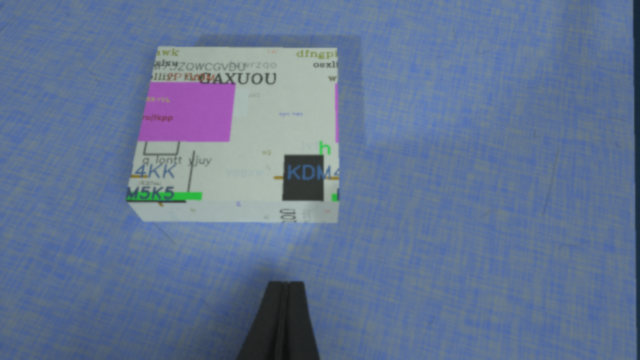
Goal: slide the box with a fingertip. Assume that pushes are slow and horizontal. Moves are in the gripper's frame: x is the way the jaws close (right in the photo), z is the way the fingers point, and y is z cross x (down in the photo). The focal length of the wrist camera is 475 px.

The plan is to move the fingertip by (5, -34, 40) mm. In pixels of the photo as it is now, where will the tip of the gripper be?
(302, 171)

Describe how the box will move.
It slides, and turns counterclockwise by about 15° (seen from above).

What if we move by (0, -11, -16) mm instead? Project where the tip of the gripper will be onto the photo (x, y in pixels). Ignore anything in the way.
(282, 311)

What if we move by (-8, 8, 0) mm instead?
(262, 326)

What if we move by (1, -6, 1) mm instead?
(288, 291)

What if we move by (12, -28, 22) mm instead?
(322, 204)
